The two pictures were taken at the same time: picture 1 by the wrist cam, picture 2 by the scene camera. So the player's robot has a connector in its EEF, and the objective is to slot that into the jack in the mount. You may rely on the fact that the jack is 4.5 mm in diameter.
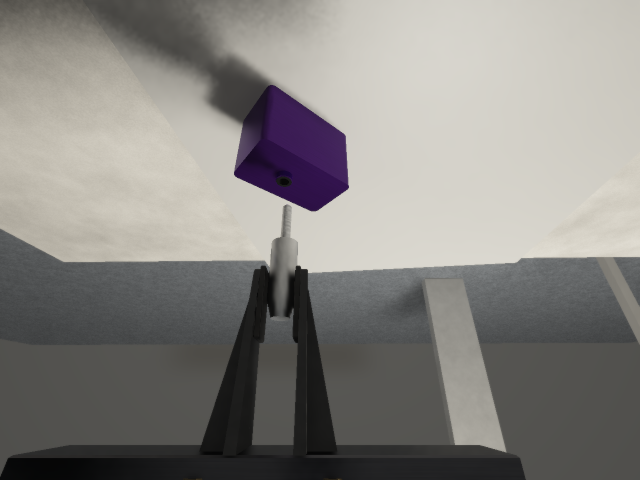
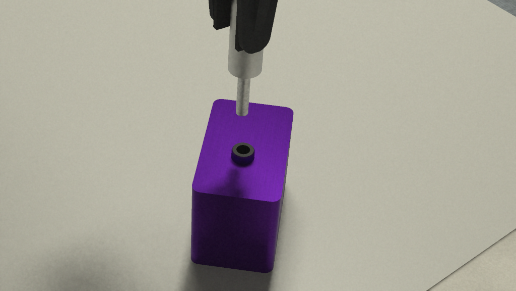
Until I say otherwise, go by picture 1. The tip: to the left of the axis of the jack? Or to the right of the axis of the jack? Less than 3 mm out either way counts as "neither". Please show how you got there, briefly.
Tip at (287, 206), jack at (284, 181)
Gap along the axis ≈ 13.6 mm
Pushed straight in, it lands at (289, 181)
Its miss has a component of 5.1 px to the right
Scale that way ≈ 2.23 px/mm
Offset = 5.1 / 2.23 = 2.3 mm
Answer: neither
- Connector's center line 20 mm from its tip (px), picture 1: (284, 247)
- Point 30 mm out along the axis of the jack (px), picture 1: (279, 239)
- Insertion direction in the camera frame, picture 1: [0.00, -0.88, 0.48]
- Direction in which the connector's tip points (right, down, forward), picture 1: [0.00, -0.88, 0.48]
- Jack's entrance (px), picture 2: (243, 149)
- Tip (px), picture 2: (241, 113)
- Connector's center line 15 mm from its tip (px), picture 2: (244, 76)
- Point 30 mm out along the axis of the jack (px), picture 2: (248, 76)
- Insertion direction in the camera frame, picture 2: [-0.06, 0.75, 0.66]
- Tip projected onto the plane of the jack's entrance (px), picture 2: (239, 145)
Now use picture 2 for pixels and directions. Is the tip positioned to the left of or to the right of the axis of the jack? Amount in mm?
Left, 1.2 mm
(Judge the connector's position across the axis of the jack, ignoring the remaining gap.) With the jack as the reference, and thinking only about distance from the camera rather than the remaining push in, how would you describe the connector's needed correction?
Closer to the camera
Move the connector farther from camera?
No
